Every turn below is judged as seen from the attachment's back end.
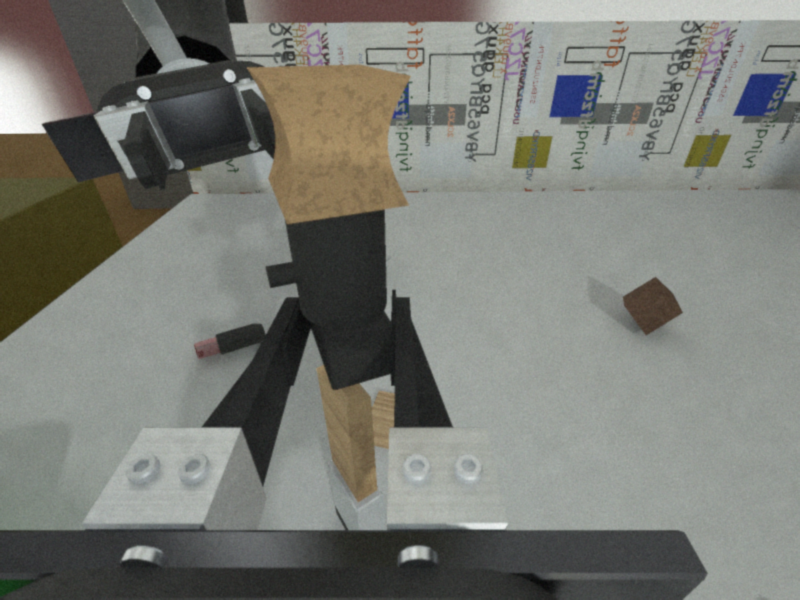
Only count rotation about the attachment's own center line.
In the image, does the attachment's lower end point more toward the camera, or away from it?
away

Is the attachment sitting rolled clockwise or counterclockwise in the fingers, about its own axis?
counterclockwise
